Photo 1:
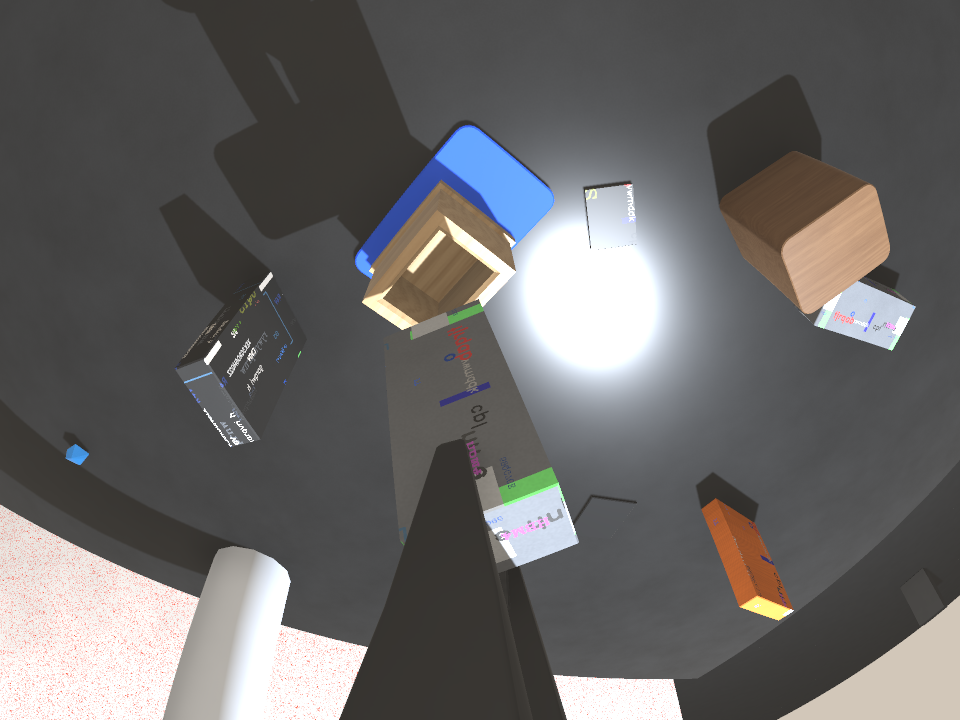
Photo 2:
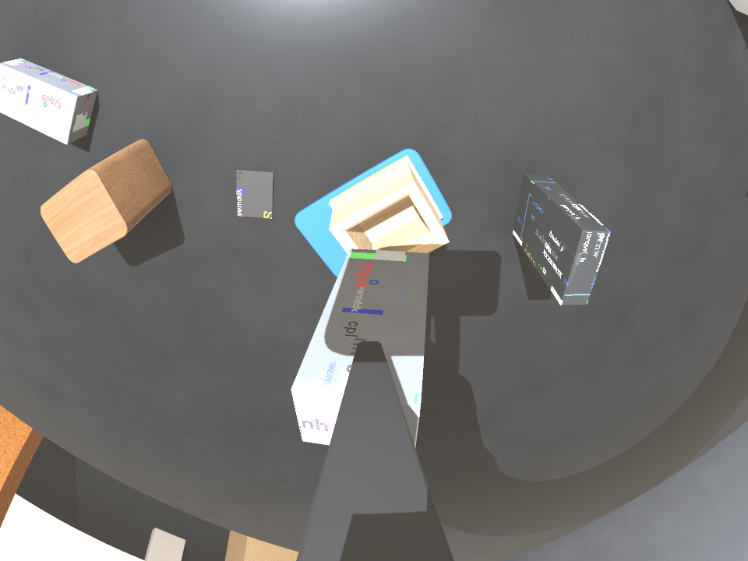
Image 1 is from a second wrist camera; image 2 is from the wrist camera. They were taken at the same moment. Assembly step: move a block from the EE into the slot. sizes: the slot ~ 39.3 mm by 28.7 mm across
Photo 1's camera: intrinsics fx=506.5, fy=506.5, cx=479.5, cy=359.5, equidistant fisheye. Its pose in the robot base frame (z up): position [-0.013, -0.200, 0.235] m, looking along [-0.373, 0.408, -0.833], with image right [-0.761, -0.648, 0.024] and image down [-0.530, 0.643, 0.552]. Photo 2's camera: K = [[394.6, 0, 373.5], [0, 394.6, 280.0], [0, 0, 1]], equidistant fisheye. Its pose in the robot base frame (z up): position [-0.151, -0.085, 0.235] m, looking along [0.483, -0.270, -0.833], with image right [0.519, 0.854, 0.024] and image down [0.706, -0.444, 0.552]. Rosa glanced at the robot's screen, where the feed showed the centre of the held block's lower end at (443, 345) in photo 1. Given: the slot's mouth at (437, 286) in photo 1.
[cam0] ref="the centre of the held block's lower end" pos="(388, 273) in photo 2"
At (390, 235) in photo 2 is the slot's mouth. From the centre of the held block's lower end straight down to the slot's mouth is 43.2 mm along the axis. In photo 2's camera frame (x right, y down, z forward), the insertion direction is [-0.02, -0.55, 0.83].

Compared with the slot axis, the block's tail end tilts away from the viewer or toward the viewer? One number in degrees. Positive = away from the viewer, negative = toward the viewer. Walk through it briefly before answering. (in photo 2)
Tip at (388, 273)
30 mm back along its center line: (380, 313)
If it were straight, that would be at (393, 316)
The difference has a component of 3.7 px toward the viewer
At about 2.06 px/mm, that's 3.7 / 2.06 = 1.8 mm
Its tail end leans asin(1.8 / 30) = 3° that way, so its tip points away from the viewer
So: -3
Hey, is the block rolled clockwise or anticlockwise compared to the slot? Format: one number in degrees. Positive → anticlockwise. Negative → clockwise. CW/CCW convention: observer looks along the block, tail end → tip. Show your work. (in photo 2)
Across its tip, its midline runs from (351, 271) to (426, 276)
Matched to the slot, that would run from (357, 288) to (422, 259)
So it's rolled about 31° clockwise
So: -31
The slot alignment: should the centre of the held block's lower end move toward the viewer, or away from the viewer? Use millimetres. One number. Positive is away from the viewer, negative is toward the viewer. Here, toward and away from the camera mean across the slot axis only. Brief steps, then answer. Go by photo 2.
Photo 2: tip at (388, 273), slot at (390, 235)
Photo 1: tip at (443, 345), slot at (437, 286)
Let g be the gap along the axis, d the offset away from photo 2's camera, and s the offset to the right in photo 2
s ≈ -2.9 mm
In photo 2 it looks 16.8 mm out along the axis: 0.46 g + 0.89 d + 0.01 s = 16.8
In photo 1 it looks 19.6 mm out along the axis: 0.43 g - 0.75 d + 0.5 s = 19.6
Solving: g = 43.1 mm, d = -3.4 mm
So: 3.4
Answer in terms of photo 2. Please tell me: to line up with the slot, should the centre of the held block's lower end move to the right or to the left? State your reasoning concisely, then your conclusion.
Tip at (388, 273), slot at (390, 235)
Gap along the axis ≈ 43.2 mm
Pushed straight in, it lands at (384, 230)
Its miss has a component of 5.5 px to the left
Scale that way ≈ 1.86 px/mm
Offset = 5.5 / 1.86 = 3.0 mm
So: Right
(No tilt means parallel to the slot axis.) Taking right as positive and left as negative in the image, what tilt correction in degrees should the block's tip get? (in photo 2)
-9°
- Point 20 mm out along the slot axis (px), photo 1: (434, 309)
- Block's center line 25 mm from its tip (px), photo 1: (453, 387)
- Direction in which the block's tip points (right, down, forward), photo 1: [-0.19, -0.53, 0.83]
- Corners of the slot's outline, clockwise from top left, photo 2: (345, 232), (409, 196), (434, 238), (373, 270)
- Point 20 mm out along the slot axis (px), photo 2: (392, 253)
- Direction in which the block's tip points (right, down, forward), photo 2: [0.14, -0.51, 0.85]
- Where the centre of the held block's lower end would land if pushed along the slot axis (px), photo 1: (447, 290)
